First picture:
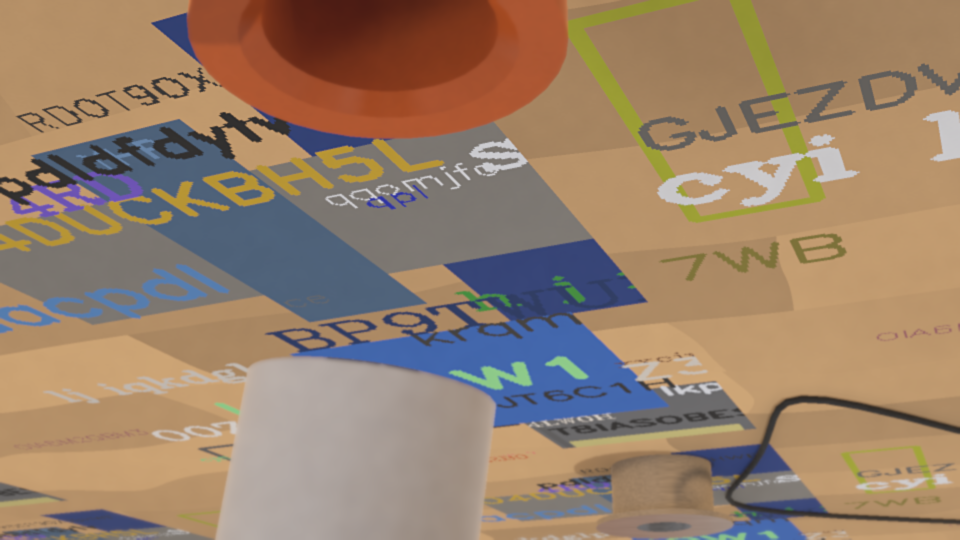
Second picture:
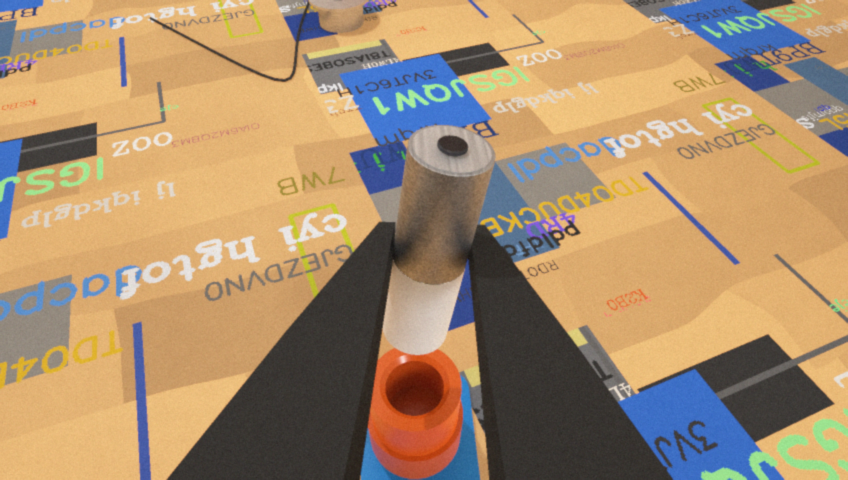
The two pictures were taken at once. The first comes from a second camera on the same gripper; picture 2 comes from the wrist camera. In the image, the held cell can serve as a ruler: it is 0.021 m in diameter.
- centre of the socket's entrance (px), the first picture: (379, 47)
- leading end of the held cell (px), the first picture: (373, 385)
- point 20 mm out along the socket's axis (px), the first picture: (372, 249)
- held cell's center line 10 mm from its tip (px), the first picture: (354, 504)
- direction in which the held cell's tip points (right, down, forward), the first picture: [0.13, -0.95, 0.30]
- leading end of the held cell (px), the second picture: (414, 328)
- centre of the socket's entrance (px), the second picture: (414, 384)
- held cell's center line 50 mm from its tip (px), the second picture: (438, 212)
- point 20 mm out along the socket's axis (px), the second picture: (414, 357)
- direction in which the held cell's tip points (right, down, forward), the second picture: [-0.14, 0.72, 0.68]
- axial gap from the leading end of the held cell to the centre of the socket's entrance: 30 mm
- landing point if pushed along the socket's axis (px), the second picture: (415, 372)
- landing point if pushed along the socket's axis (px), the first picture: (384, 76)
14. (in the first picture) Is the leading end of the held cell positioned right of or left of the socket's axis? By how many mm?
right, 1 mm
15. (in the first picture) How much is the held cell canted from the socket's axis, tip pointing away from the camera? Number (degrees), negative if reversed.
-6
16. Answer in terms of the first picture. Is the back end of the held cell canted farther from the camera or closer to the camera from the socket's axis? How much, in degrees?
farther, 6 degrees
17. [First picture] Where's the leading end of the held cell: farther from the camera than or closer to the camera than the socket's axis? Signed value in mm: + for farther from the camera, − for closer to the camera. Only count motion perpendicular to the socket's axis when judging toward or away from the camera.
+5
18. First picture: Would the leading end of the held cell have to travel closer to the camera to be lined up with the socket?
yes
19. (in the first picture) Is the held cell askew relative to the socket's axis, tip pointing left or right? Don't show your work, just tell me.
right
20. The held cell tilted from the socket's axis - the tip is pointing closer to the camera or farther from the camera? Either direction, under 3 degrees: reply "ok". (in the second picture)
closer
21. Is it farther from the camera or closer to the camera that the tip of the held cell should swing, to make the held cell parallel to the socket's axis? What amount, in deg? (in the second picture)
farther, 5 degrees
